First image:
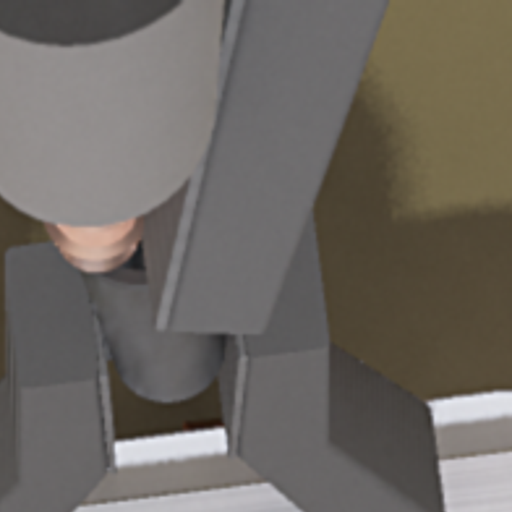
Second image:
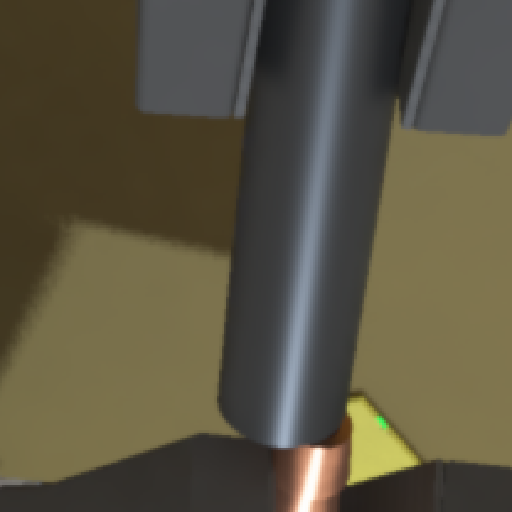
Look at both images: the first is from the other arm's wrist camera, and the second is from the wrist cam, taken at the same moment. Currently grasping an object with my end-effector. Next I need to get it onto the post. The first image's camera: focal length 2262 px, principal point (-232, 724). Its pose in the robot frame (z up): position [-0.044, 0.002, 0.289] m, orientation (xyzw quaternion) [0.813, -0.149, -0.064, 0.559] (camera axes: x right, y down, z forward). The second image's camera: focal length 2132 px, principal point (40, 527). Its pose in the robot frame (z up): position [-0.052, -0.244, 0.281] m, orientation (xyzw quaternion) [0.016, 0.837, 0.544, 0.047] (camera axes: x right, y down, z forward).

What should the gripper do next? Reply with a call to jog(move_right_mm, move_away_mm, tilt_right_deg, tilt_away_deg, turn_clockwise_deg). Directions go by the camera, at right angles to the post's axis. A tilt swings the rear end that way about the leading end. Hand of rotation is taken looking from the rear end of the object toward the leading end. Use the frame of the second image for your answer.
jog(2.7, -0.3, 4, -4, 0)
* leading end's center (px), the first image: (140, 215)
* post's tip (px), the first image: (98, 232)
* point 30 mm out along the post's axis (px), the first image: (106, 364)
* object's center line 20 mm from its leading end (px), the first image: (155, 283)
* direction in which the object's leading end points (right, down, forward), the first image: [-0.21, -0.01, -0.98]
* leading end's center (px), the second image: (281, 405)
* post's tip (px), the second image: (318, 422)
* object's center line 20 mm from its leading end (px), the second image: (312, 166)
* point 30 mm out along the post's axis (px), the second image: (407, 74)
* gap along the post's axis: 0.5 mm
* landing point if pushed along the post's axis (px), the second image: (280, 410)
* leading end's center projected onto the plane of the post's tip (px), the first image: (140, 212)
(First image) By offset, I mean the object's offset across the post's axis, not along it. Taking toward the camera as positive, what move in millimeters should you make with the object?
1.1 mm
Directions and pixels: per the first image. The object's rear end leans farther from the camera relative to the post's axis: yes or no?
yes
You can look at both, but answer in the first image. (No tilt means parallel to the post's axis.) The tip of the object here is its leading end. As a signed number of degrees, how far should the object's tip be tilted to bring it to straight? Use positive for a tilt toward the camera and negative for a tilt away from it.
-5.1°
